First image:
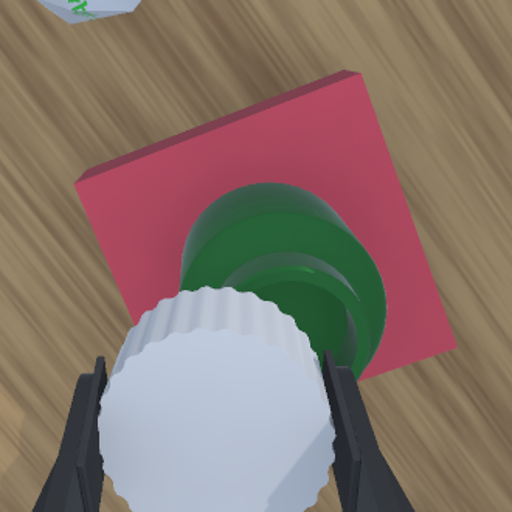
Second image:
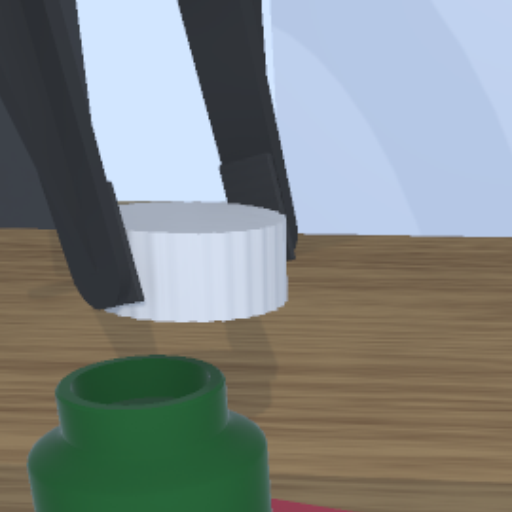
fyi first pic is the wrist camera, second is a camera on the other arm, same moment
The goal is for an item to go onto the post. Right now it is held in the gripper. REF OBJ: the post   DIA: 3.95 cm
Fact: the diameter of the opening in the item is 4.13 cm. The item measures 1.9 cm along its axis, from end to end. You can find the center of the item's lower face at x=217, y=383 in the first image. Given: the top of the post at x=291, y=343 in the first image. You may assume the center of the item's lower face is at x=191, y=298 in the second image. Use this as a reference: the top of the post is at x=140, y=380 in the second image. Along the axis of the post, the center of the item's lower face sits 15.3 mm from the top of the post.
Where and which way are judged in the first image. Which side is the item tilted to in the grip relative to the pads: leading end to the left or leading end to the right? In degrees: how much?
right, 4°
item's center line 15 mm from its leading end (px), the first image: x=214, y=426
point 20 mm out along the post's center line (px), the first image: x=304, y=389
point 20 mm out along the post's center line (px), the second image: x=130, y=297
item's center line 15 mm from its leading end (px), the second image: x=188, y=235
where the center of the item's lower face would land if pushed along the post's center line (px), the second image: x=197, y=359
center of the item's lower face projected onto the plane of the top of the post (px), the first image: x=215, y=349
